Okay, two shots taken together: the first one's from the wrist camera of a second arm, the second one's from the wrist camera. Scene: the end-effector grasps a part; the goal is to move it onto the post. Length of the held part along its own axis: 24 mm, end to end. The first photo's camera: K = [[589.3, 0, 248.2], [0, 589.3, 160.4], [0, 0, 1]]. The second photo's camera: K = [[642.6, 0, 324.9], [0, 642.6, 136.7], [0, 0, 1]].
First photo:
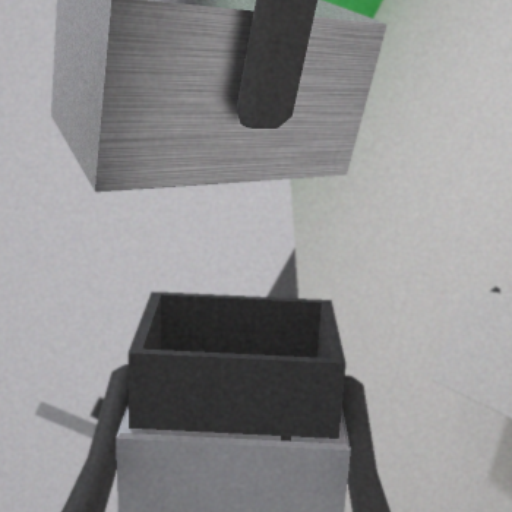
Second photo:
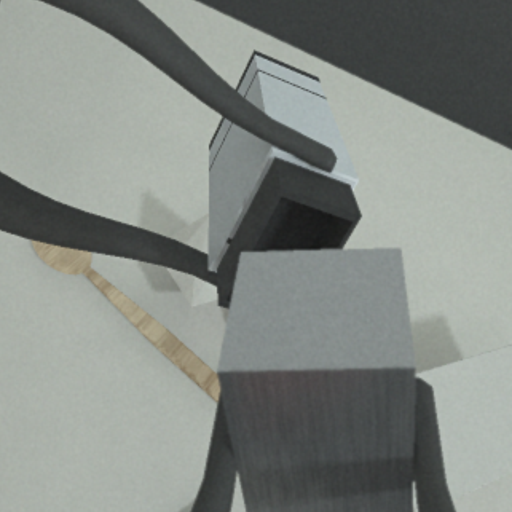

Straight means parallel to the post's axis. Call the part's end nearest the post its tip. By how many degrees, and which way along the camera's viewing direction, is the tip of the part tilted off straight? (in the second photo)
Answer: 2.6° toward the camera
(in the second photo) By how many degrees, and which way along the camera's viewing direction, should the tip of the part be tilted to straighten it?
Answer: 2.6° away from the camera
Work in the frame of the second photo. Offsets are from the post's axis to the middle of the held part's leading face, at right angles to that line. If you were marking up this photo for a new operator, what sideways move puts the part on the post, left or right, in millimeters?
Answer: Left, 5 mm
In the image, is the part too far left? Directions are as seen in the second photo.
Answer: No
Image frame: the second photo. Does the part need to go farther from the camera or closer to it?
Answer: Farther from the camera, by 6 mm.
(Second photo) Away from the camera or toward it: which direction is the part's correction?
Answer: Away from the camera.
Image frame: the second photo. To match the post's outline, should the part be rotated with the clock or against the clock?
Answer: with
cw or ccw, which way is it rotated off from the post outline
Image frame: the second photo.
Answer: ccw
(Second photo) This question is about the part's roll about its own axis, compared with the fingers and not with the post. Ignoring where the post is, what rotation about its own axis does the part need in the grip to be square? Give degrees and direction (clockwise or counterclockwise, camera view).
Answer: 3.0° clockwise
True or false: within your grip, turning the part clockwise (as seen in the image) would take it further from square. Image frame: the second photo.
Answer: False
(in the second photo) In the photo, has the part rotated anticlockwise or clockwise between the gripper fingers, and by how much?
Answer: It has rotated 3.0° anticlockwise between the fingers.
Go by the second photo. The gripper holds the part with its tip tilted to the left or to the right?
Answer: The tip is tilted to the right.
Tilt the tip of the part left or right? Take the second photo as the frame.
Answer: Left
